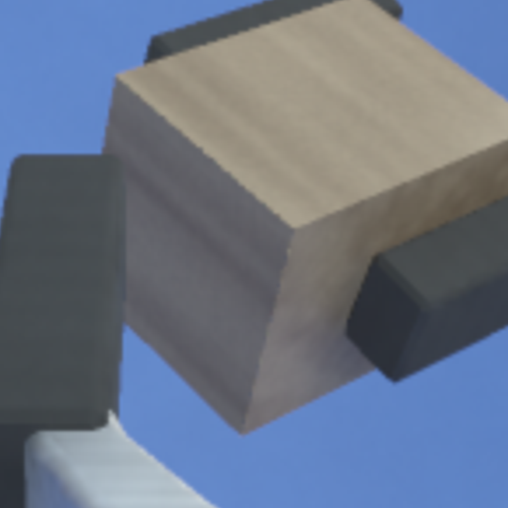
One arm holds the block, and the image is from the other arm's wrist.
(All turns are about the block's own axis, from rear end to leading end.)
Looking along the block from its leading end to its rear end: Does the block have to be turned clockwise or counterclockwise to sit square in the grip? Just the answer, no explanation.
Clockwise
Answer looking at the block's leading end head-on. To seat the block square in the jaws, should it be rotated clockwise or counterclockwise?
Clockwise
